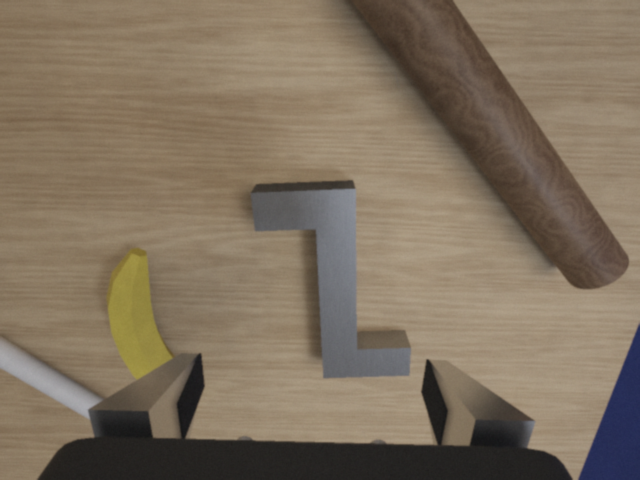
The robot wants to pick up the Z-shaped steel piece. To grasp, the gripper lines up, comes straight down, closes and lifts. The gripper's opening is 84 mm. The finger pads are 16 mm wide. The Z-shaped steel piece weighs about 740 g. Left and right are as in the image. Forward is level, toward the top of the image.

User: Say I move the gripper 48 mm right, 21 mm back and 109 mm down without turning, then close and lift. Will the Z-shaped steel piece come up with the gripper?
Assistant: No.
